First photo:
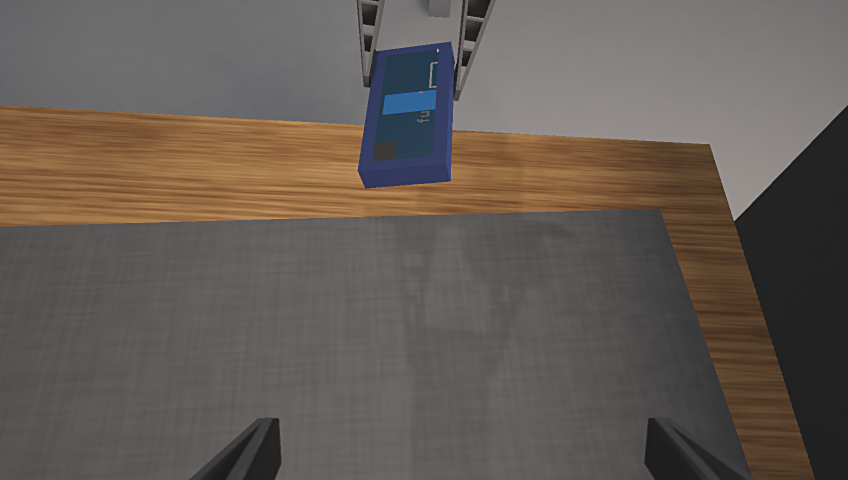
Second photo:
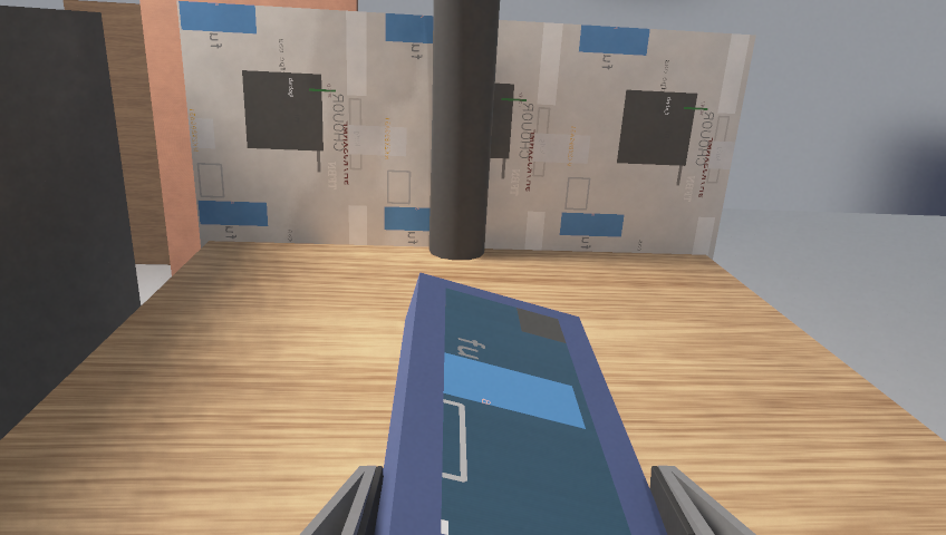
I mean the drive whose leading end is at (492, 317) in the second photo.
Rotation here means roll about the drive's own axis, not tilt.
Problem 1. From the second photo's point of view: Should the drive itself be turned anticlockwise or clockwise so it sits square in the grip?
anticlockwise
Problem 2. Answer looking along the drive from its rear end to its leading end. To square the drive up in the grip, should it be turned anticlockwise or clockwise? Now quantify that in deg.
anticlockwise, 18 degrees
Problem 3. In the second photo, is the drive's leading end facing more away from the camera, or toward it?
away
